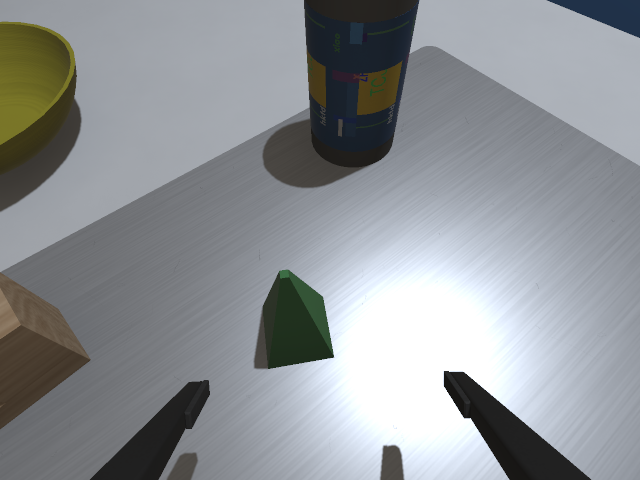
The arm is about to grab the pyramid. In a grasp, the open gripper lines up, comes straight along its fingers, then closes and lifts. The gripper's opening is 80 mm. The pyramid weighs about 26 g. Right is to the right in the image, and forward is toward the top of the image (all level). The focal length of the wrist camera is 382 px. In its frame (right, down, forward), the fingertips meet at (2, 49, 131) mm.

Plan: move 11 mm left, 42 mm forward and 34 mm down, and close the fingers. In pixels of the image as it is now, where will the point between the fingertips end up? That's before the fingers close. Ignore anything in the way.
(303, 306)

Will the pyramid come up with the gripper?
Yes

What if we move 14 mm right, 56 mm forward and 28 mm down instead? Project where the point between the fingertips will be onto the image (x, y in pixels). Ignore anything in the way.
(353, 273)

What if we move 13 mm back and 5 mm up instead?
(326, 423)
